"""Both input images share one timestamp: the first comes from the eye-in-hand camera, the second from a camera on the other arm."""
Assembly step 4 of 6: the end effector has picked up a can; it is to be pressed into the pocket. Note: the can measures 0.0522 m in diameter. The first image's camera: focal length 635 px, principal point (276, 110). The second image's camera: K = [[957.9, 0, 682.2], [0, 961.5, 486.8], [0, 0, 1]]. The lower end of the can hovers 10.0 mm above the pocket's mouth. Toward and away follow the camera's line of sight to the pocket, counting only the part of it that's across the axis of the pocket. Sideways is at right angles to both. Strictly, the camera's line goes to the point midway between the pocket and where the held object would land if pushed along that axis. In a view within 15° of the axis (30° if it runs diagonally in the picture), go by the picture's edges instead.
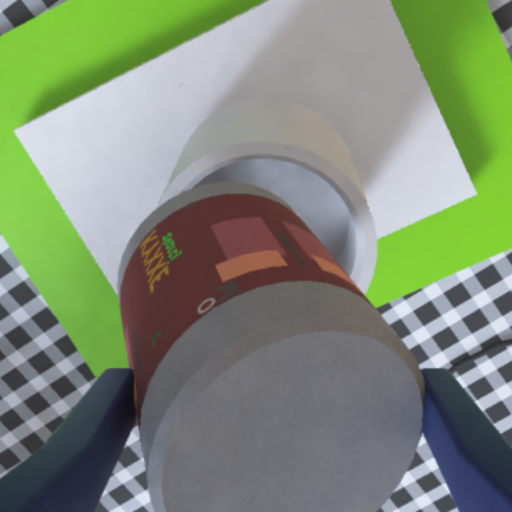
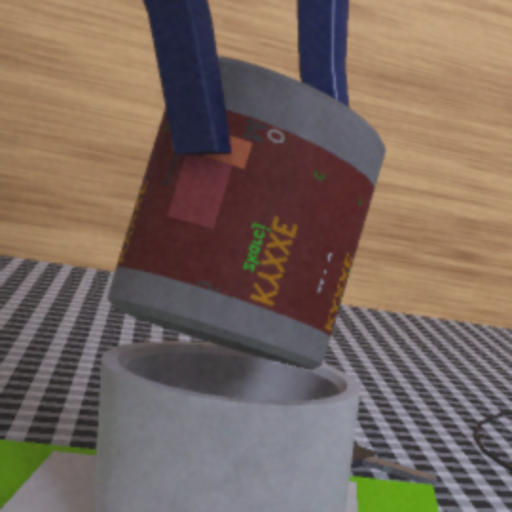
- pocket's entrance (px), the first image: (262, 251)
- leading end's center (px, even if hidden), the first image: (216, 270)
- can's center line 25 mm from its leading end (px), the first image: (241, 324)
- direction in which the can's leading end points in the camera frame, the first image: [-0.31, -0.26, 0.91]
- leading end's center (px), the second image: (217, 340)
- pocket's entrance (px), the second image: (238, 370)
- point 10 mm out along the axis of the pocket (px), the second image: (241, 335)
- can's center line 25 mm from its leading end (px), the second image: (244, 249)
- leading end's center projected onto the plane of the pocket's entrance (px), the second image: (214, 377)
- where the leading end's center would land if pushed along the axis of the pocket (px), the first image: (219, 253)
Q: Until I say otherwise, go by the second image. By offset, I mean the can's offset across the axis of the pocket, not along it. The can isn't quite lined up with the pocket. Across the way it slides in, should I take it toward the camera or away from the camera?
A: away
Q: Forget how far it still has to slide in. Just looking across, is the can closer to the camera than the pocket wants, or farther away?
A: closer
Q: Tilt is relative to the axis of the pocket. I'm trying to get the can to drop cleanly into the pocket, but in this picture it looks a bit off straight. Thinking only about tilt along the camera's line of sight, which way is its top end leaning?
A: Away from the camera
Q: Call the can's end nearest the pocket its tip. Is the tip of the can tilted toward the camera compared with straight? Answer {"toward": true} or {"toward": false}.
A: {"toward": true}
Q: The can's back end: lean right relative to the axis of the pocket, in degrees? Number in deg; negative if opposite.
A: 11
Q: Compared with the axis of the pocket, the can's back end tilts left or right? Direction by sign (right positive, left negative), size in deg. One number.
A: 11
